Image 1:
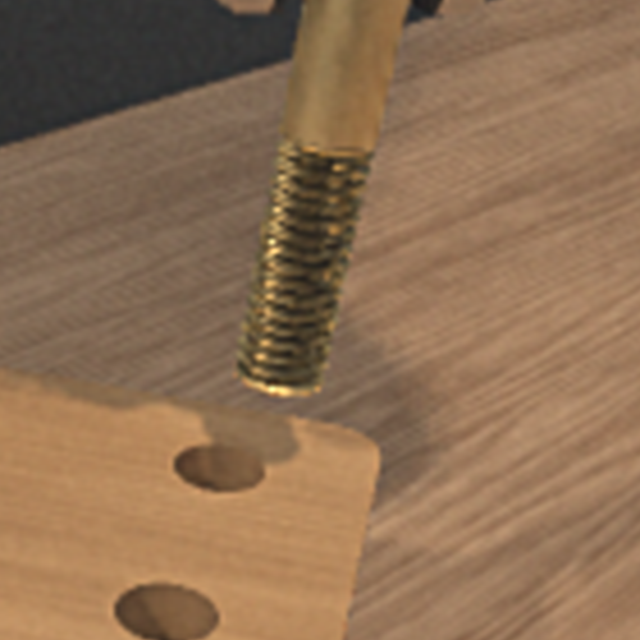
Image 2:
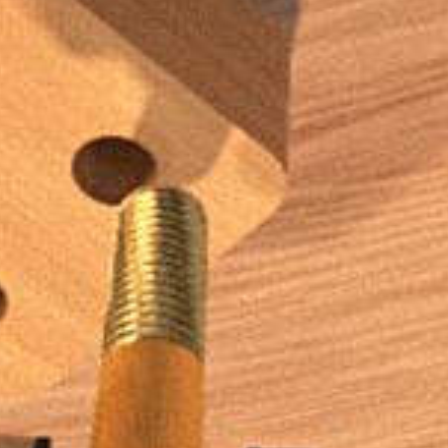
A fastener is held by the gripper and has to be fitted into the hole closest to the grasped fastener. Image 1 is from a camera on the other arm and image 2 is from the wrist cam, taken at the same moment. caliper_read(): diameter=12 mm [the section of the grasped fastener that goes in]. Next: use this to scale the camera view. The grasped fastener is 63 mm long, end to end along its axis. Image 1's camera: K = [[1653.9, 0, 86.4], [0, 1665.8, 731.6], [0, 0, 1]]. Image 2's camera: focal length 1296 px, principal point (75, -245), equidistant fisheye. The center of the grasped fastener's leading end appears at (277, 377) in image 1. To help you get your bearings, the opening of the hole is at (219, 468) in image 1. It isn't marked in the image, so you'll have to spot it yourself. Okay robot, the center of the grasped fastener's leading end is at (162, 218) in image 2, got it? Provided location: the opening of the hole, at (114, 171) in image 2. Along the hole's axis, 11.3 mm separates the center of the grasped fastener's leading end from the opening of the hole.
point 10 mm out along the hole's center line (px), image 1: (228, 399)
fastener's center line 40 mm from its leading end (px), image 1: (344, 55)
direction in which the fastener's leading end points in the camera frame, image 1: [-0.12, 0.79, 0.60]
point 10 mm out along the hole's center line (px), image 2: (104, 213)
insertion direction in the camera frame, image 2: [0.17, -0.28, 0.95]
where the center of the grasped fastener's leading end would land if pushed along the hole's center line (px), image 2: (171, 170)
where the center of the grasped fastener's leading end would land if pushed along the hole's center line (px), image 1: (266, 454)

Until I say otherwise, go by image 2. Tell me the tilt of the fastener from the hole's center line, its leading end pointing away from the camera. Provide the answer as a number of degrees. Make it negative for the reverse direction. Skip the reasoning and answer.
1.3

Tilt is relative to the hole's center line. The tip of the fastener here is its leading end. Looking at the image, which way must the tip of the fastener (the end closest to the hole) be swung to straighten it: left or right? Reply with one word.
right

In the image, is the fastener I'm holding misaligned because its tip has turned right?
No

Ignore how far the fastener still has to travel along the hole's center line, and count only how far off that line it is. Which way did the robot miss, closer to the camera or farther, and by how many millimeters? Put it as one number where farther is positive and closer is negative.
-2 mm
